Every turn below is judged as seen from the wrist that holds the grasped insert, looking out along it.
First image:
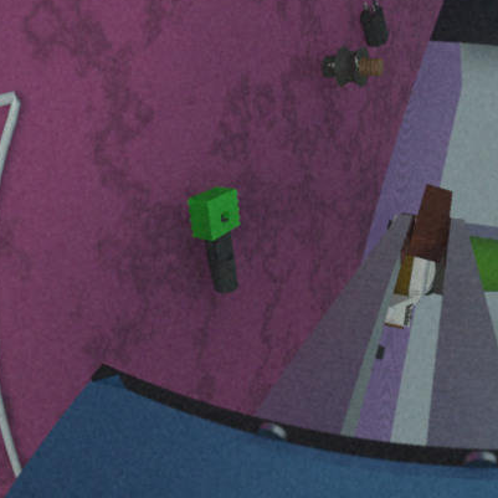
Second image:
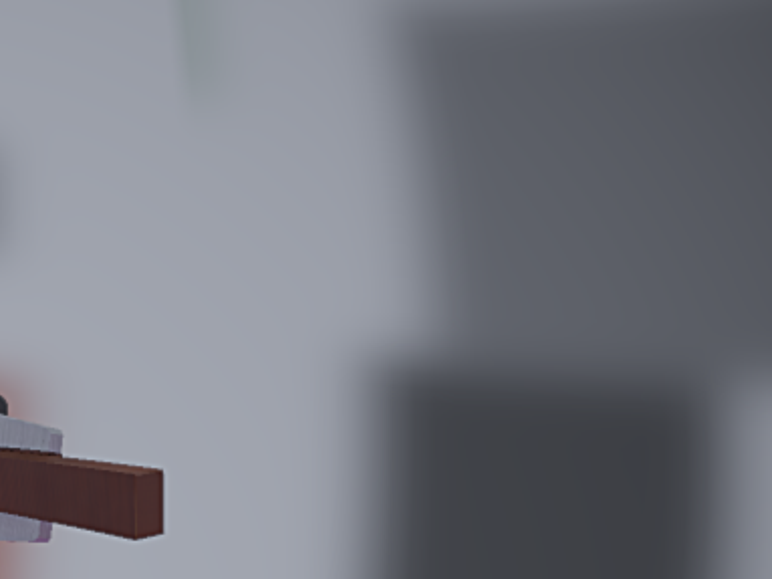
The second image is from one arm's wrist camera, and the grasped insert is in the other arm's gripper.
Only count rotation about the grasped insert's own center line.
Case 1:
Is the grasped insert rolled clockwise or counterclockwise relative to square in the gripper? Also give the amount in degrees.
clockwise, 13°
